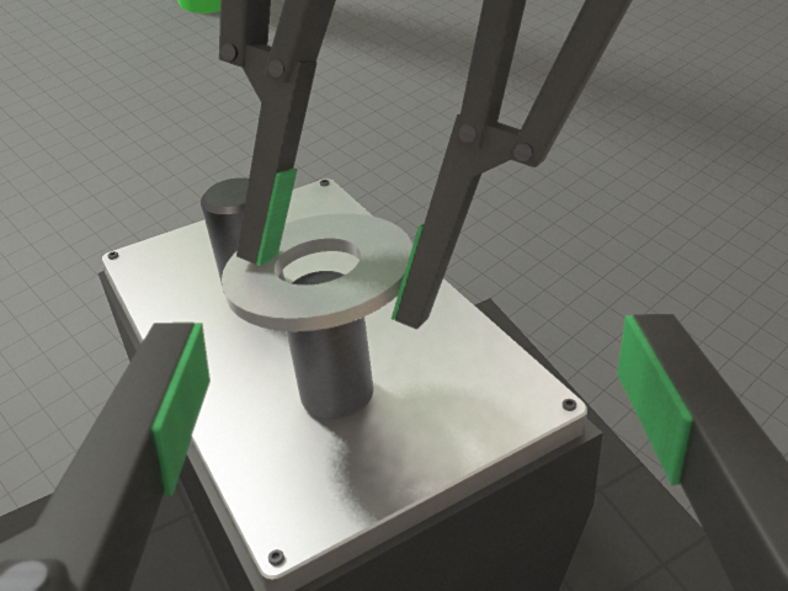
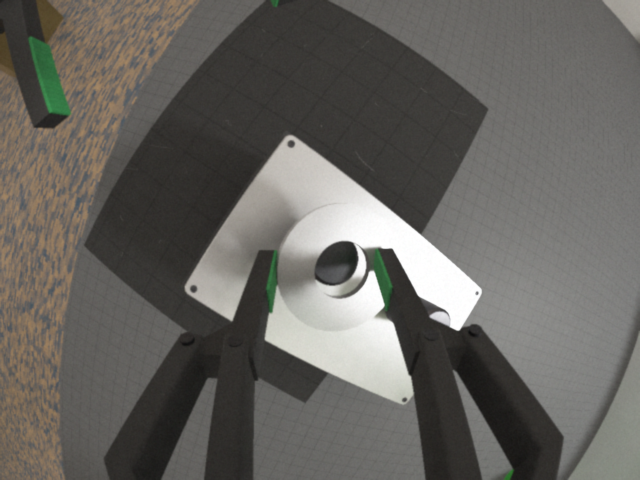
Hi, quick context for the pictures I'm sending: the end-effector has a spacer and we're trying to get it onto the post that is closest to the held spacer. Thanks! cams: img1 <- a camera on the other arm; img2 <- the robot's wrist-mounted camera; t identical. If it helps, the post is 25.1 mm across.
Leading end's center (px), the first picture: (320, 274)
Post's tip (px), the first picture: (320, 290)
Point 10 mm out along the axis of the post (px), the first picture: (315, 264)
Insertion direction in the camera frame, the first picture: [0.07, 0.79, 0.61]
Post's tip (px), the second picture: (335, 260)
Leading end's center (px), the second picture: (339, 267)
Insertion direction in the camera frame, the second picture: [-0.23, -0.11, 0.97]
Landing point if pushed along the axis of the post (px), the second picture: (336, 266)
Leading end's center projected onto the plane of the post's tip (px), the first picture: (322, 285)
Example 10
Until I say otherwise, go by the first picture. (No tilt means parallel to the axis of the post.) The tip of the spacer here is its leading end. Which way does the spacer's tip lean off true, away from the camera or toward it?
Toward
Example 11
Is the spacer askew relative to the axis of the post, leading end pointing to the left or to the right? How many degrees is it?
Right, 3°
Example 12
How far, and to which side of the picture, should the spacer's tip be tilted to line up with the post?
3° to the left
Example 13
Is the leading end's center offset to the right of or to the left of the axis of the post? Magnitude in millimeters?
Right, 0.8 mm
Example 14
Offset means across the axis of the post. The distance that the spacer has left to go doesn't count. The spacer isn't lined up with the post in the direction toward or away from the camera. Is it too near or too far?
Too far
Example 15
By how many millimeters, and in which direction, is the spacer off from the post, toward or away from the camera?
2.5 mm away from the camera
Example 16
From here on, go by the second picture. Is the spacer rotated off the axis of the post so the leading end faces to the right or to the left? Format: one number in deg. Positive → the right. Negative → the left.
-4
